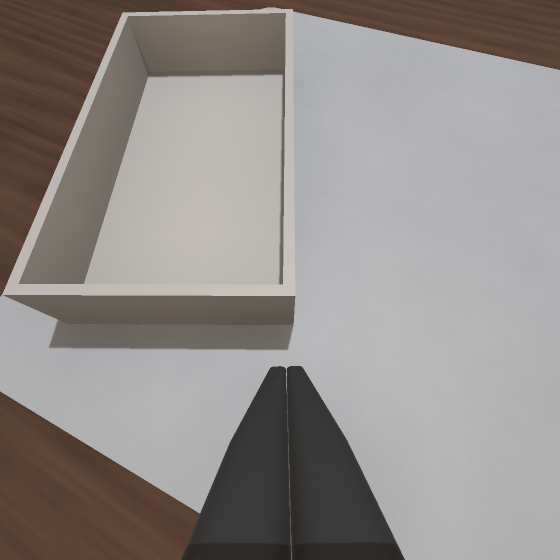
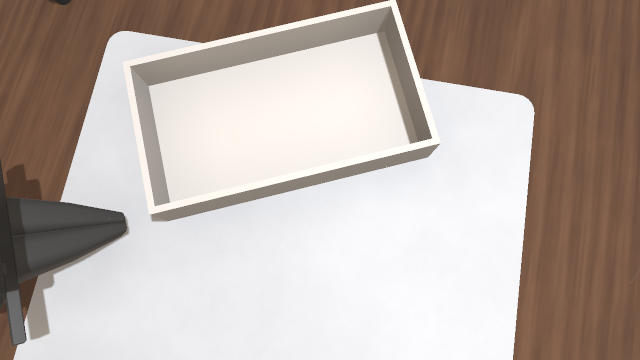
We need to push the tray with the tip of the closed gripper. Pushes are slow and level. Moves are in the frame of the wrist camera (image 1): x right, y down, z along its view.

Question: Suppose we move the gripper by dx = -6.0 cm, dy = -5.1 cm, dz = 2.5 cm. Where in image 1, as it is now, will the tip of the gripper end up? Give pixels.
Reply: (148, 247)

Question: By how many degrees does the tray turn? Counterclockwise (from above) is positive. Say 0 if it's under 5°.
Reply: -15
